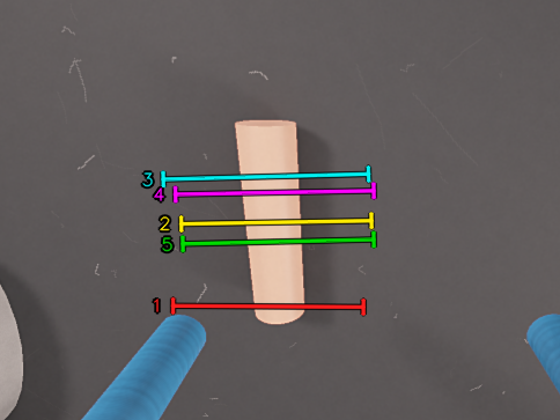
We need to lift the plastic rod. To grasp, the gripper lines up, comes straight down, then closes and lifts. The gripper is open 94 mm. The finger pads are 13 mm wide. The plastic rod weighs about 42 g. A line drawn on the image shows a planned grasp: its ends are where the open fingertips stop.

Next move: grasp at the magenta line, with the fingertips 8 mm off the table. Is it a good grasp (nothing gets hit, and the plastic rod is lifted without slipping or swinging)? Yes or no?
Yes
